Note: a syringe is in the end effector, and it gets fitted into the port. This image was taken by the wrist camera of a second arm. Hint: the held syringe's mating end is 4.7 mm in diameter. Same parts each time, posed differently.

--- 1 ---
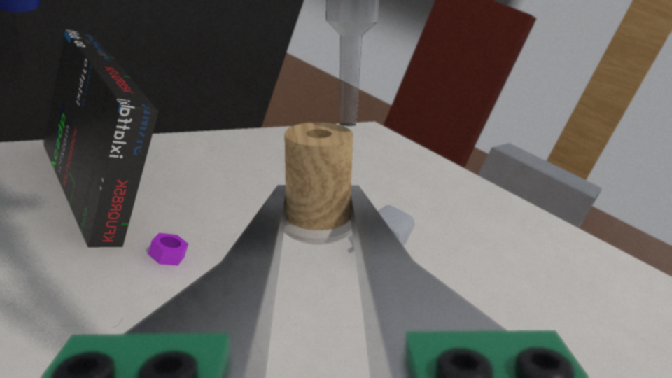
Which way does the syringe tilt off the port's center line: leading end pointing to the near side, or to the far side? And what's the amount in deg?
6° to the near side
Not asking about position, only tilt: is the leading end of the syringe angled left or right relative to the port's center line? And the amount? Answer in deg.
0°
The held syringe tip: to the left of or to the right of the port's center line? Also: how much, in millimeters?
6.4 mm right
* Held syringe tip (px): [348, 124]
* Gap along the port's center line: 1.3 mm

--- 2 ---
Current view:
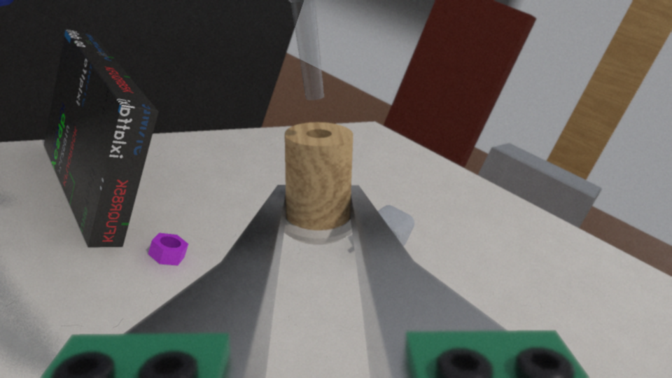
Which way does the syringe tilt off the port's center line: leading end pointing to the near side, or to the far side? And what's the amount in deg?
1° to the near side
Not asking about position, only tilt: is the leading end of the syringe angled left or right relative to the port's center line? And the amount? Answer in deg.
7° right
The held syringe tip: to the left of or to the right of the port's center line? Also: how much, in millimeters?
1.0 mm left
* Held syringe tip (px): [314, 97]
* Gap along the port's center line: 9.3 mm

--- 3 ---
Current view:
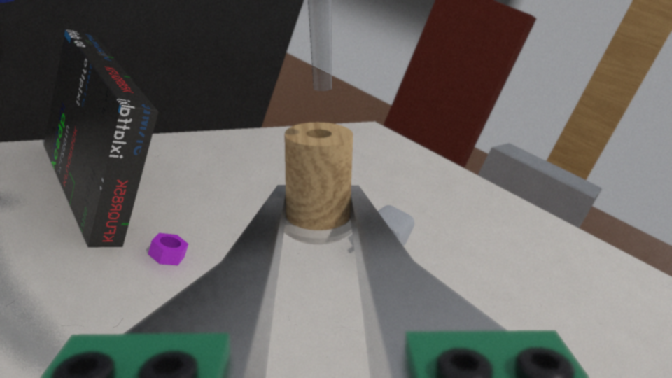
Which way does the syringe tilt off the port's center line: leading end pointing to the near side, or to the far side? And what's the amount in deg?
1° to the near side
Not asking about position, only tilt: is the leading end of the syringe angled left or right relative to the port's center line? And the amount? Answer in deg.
3° right
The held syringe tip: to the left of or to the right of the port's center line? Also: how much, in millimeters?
0.7 mm right
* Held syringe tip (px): [322, 88]
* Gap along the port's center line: 11.2 mm

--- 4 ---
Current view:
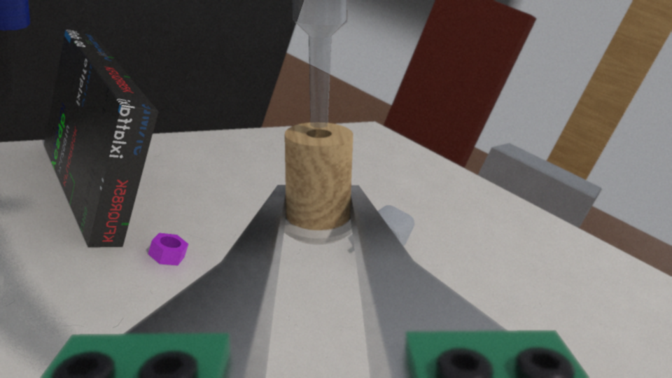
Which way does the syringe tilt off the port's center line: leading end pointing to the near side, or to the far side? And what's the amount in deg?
0°
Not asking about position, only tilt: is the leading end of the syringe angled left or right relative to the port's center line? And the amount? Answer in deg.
0°
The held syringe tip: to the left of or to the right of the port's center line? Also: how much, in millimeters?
0.0 mm
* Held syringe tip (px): [319, 125]
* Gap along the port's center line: 2.0 mm

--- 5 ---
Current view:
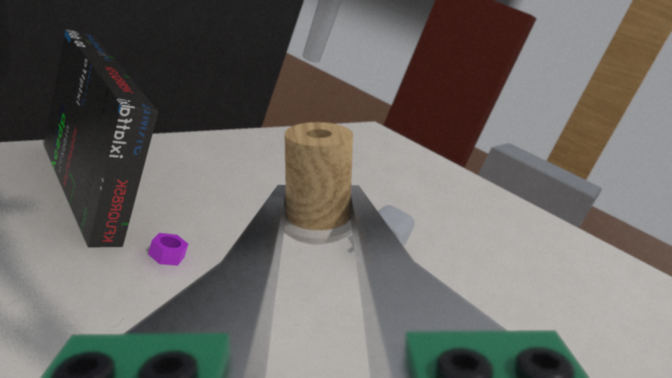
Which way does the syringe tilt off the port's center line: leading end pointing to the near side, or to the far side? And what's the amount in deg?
10° to the far side
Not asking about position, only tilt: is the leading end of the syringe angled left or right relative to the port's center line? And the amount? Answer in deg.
17° left
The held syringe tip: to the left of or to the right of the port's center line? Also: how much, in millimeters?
1.8 mm left
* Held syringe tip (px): [311, 58]
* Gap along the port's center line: 16.3 mm

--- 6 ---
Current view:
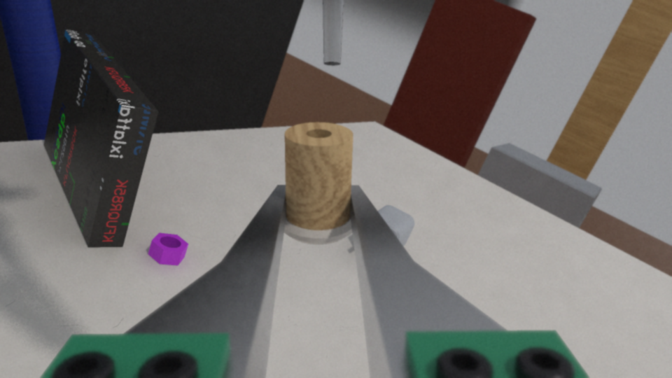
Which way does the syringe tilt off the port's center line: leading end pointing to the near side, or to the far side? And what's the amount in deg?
0°
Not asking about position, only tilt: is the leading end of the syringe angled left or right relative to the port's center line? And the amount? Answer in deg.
0°
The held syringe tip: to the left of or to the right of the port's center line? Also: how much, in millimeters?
2.7 mm right
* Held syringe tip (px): [332, 63]
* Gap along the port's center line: 14.2 mm

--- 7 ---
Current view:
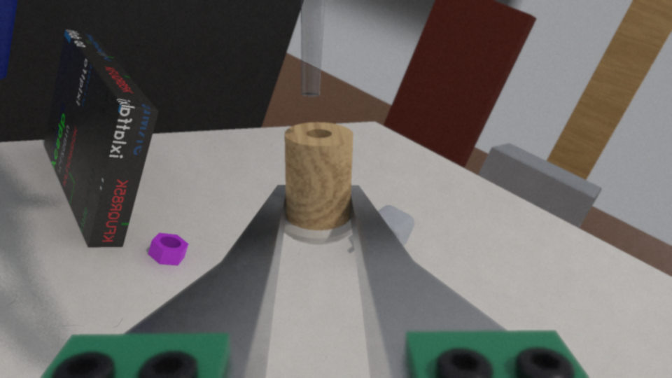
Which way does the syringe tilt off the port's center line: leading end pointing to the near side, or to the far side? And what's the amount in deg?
2° to the near side
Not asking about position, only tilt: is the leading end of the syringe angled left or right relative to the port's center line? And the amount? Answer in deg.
1° left
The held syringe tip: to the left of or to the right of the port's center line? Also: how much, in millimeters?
1.9 mm left
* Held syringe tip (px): [310, 94]
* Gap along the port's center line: 9.6 mm

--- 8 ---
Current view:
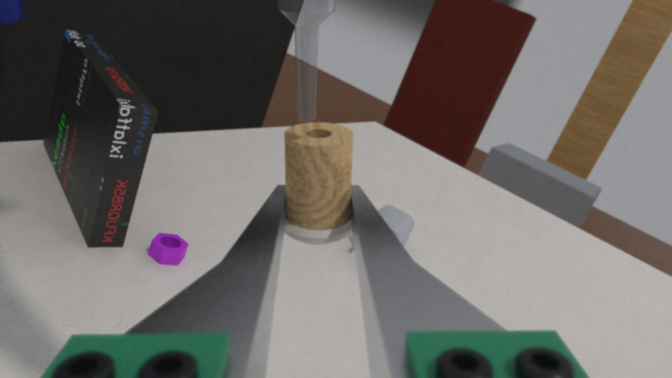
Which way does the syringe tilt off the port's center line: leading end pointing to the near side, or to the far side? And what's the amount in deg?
0°
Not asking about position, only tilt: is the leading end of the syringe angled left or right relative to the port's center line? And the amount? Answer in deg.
0°
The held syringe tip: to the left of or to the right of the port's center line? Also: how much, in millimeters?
2.8 mm left
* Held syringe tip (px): [306, 119]
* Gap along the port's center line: 4.8 mm
